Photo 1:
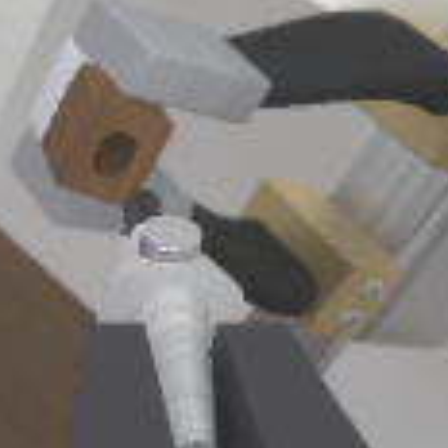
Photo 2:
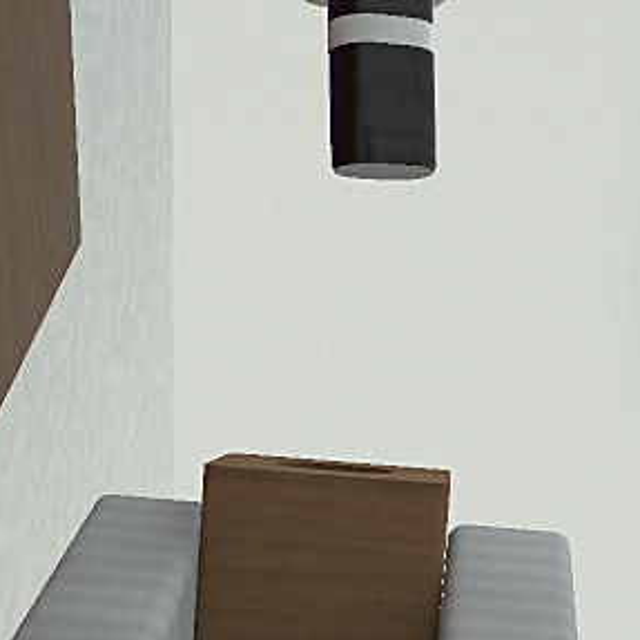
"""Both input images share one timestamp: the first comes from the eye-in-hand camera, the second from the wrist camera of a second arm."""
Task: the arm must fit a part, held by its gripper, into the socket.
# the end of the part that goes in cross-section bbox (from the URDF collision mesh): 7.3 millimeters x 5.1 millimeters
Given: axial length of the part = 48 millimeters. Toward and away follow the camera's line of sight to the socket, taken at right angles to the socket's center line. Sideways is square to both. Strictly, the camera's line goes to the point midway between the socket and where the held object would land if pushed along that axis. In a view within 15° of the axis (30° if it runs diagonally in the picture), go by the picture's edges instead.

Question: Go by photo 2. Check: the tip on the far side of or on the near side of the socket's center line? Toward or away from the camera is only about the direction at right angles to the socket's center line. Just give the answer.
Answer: Far side
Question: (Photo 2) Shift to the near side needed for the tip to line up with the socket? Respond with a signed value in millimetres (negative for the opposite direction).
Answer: 2
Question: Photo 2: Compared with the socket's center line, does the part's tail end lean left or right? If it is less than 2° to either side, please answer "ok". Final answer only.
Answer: Left
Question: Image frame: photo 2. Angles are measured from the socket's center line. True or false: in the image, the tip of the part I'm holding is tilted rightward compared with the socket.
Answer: True
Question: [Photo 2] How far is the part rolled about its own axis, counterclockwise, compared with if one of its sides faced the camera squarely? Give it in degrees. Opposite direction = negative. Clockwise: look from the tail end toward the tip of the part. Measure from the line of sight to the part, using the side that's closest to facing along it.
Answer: 20.9
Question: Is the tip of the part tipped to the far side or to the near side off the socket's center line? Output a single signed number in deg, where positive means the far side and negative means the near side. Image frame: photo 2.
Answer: -5.9
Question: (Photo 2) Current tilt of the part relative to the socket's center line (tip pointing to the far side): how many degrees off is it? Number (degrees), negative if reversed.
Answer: -5.9
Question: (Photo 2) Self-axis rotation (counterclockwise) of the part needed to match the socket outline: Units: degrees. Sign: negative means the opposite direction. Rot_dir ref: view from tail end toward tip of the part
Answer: -22.8
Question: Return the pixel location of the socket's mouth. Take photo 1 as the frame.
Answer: [114, 155]
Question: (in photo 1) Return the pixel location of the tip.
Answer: [142, 209]
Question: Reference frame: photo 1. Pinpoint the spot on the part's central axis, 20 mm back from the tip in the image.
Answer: [160, 300]
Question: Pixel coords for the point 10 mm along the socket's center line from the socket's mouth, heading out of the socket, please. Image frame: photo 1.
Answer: [129, 187]
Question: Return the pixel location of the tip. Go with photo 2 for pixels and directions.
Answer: [384, 172]
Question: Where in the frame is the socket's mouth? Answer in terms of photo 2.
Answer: [334, 467]
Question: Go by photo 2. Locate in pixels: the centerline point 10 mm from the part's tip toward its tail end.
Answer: [380, 22]
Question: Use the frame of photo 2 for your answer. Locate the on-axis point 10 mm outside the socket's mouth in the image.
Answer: [344, 319]
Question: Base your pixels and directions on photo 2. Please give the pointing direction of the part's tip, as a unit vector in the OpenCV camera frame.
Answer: [0.02, 1.00, 0.03]
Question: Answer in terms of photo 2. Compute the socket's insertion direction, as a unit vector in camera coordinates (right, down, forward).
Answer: [-0.08, 0.99, 0.13]
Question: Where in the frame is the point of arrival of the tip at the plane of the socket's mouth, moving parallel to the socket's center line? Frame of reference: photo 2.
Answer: [362, 468]
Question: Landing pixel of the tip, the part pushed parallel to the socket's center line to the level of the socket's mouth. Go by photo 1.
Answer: [110, 142]
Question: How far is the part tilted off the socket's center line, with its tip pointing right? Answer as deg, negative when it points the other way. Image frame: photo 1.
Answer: 8.0
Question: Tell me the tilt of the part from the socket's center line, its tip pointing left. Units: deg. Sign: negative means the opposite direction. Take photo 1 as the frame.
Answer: -8.0
